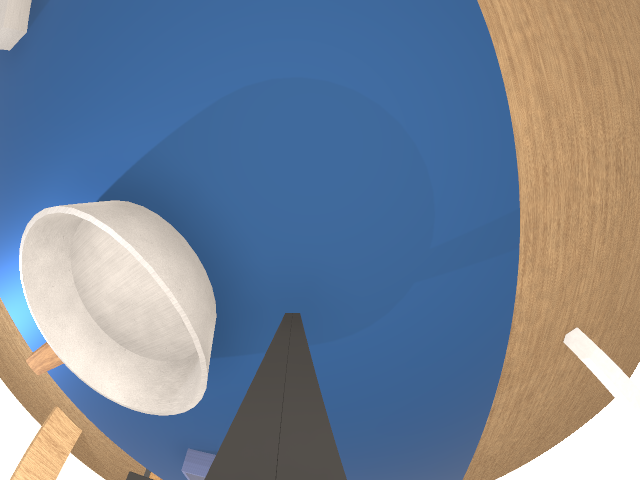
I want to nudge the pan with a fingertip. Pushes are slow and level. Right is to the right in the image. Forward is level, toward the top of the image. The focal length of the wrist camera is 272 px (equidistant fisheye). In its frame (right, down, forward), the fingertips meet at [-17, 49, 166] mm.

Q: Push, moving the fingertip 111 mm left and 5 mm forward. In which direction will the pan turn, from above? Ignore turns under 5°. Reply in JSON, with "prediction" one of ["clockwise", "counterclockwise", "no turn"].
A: {"prediction": "no turn"}
